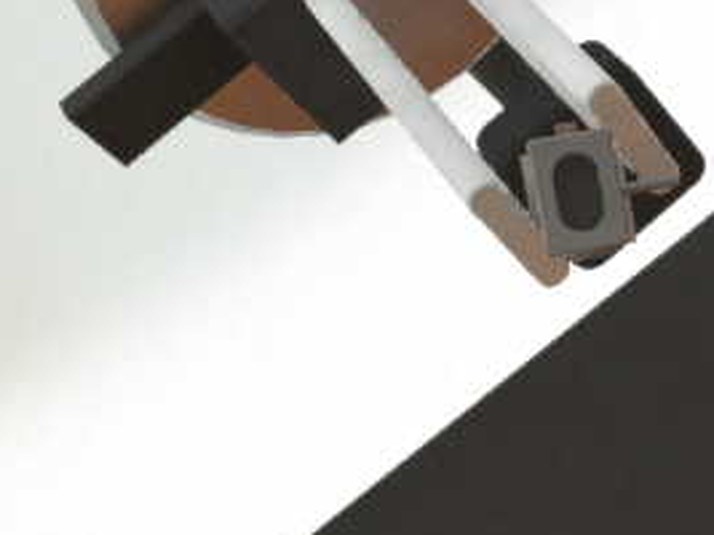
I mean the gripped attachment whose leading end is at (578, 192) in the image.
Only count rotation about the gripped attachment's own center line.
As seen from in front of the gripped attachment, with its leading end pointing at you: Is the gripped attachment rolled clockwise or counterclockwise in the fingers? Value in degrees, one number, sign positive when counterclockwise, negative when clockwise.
-30

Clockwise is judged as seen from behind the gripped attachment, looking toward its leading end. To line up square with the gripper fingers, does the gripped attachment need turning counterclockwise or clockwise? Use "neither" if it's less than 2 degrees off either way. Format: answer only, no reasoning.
clockwise
